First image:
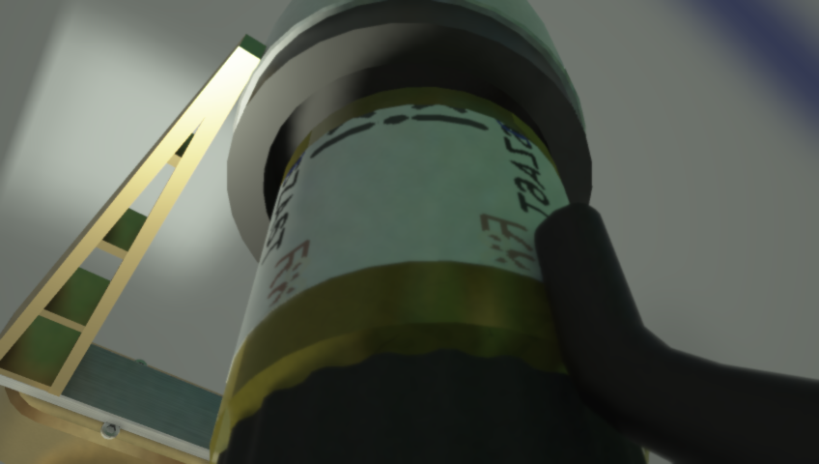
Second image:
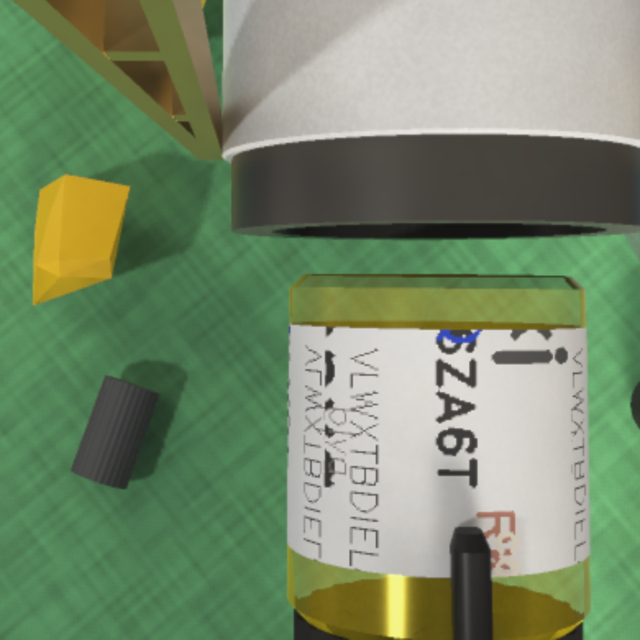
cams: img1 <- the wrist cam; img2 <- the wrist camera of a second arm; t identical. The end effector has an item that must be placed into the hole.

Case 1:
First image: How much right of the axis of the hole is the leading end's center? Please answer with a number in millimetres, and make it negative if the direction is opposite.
1.8
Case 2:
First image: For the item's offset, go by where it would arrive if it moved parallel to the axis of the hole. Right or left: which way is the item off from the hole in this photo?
It's off to the right.
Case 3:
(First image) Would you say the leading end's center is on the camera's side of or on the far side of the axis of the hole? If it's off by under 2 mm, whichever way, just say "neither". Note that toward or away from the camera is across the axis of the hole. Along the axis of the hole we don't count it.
camera's side
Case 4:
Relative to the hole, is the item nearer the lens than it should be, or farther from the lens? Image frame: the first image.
Nearer
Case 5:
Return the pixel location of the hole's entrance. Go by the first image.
[410, 201]
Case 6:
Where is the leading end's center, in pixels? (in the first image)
[420, 210]
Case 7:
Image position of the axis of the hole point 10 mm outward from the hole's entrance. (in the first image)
[410, 235]
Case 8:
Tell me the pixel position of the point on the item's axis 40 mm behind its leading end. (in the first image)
[427, 406]
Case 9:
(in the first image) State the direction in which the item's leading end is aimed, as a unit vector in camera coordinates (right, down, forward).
[-0.02, -0.59, 0.80]
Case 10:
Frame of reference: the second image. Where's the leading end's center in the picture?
[435, 275]
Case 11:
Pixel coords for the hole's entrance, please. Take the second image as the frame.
[436, 231]
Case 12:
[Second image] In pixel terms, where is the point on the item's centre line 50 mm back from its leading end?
[436, 601]
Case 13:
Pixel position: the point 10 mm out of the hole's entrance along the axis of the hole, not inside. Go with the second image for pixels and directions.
[437, 296]
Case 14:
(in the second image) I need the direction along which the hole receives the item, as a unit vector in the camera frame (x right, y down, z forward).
[0.00, -0.99, 0.10]
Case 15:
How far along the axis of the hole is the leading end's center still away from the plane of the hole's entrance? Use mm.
6.8 mm
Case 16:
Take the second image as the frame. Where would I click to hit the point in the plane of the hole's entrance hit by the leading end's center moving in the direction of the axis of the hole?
[435, 232]
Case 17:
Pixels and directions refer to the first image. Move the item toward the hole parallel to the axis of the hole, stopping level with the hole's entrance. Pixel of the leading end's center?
[420, 188]
